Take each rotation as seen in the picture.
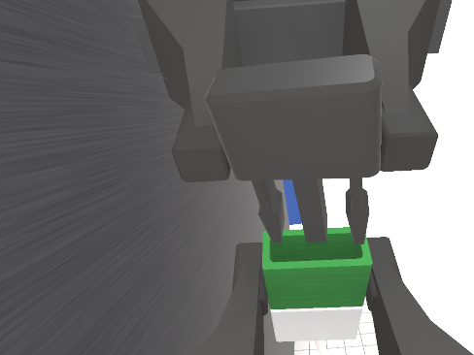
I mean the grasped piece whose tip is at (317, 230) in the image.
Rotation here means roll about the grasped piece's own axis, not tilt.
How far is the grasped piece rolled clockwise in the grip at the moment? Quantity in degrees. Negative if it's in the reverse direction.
8.1
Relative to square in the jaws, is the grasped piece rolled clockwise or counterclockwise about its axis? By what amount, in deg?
clockwise, 8.1°
